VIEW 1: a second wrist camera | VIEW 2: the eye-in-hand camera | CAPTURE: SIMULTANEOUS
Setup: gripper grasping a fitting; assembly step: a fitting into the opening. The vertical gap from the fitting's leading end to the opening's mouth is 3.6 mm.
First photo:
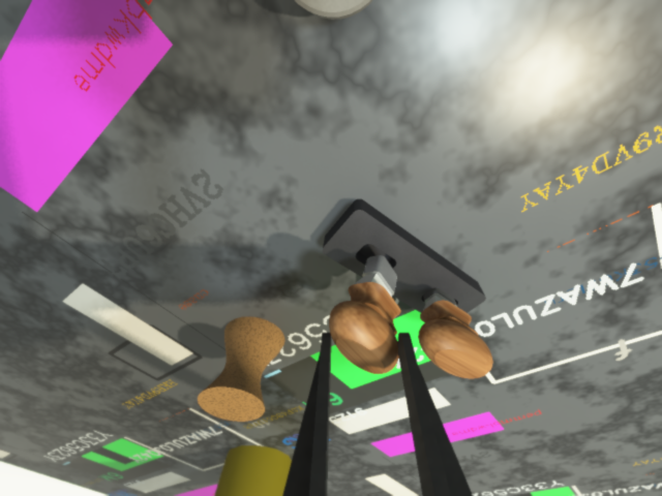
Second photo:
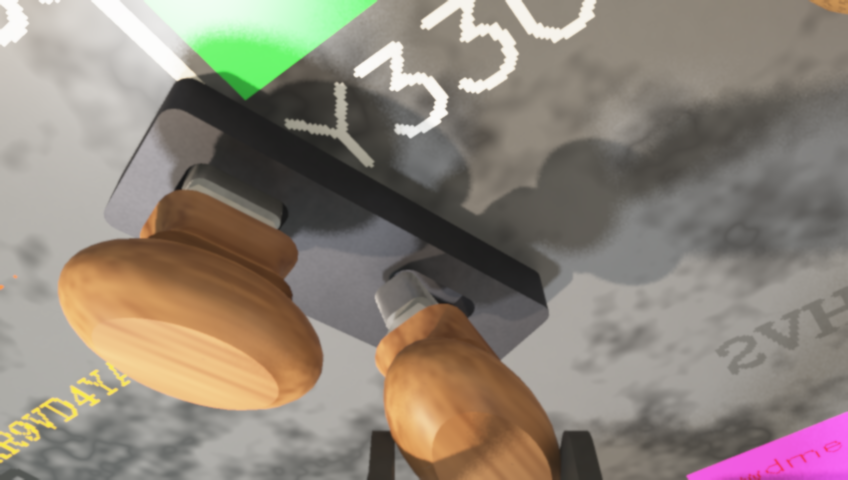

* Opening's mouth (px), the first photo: (376, 259)
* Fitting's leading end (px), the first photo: (382, 267)
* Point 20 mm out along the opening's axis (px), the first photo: (378, 284)
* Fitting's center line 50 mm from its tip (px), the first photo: (360, 357)
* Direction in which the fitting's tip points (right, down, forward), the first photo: [0.27, -0.71, 0.65]
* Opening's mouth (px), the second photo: (426, 302)
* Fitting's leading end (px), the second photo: (412, 307)
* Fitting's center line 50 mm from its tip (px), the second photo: (494, 470)
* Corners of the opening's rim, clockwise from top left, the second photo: (403, 264), (481, 305), (447, 337), (370, 300)
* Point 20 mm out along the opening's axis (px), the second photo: (431, 371)
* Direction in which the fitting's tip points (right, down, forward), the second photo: [-0.27, -0.44, 0.86]
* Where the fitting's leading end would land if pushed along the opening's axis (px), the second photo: (411, 295)
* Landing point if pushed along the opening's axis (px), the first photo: (382, 263)
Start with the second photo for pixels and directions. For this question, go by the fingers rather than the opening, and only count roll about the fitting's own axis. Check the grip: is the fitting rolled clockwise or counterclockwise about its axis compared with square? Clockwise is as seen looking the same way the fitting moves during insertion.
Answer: Counterclockwise
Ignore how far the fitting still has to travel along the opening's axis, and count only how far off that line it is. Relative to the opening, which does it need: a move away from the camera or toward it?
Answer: away
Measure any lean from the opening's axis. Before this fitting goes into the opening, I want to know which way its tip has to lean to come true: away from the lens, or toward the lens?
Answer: Toward the lens
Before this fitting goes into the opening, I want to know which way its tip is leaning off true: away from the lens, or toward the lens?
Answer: Away from the lens
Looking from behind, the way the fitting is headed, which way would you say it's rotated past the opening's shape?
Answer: Clockwise.
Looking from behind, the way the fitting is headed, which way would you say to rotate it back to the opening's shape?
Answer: Counterclockwise.
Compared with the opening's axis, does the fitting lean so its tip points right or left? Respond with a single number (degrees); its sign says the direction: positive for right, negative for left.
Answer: -14.0
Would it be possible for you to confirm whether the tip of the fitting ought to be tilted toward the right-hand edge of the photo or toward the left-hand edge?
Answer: It ought to be tilted toward the right-hand edge.
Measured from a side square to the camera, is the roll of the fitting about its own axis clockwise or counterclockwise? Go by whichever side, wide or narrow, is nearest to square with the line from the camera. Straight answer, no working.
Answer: Counterclockwise
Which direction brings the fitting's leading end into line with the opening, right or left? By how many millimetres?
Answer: Right, 3.3 mm
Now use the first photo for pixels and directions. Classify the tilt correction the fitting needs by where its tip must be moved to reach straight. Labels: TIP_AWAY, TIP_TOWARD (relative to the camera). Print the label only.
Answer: TIP_AWAY
